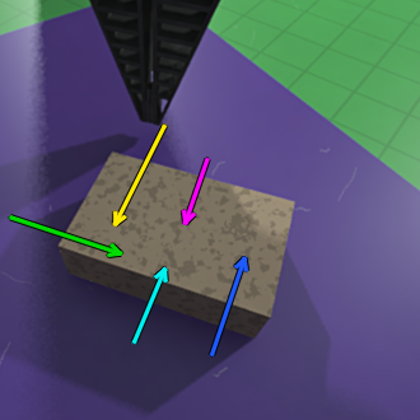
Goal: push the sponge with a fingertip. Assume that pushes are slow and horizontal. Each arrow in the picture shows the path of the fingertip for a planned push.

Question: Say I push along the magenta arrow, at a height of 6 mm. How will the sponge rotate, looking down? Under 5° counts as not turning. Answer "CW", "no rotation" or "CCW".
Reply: no rotation
